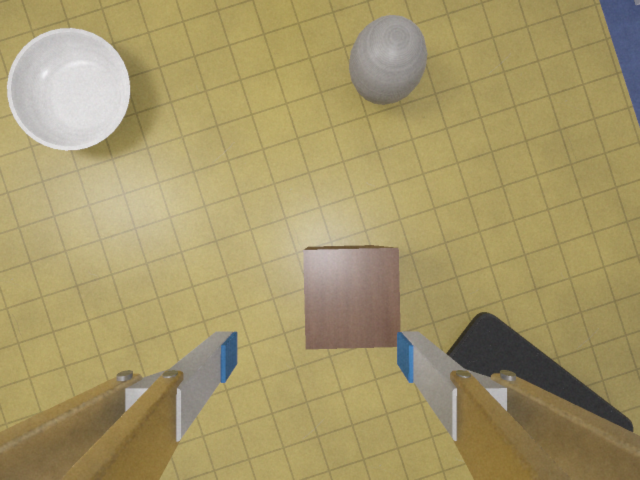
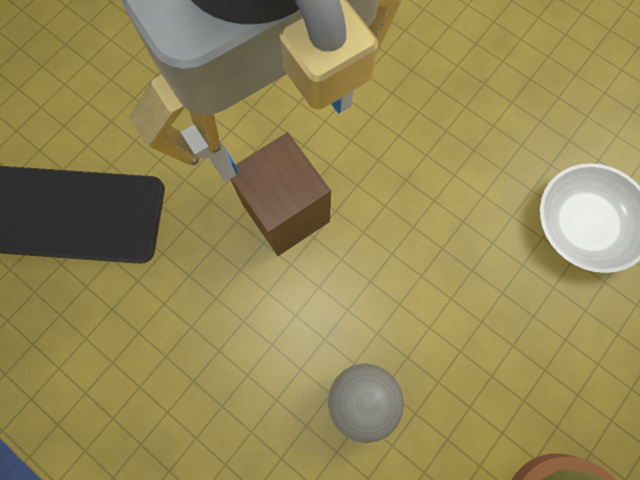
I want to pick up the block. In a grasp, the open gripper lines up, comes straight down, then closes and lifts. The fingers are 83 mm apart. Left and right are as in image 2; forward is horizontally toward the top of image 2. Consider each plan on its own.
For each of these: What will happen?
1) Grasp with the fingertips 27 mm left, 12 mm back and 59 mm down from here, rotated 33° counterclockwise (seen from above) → It slips out as the fingers close.
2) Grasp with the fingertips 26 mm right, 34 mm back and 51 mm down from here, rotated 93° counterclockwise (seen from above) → A finger hits the block on the way in.
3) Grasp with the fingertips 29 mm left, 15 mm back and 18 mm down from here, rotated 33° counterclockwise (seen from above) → It slips out as the fingers close.
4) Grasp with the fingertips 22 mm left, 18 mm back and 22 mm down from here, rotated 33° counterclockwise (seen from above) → It slips out as the fingers close.
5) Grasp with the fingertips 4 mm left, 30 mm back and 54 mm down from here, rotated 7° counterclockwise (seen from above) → It's held firmly, and lifts cleanly.
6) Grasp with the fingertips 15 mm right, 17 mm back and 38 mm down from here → A finger hits the block on the way in.
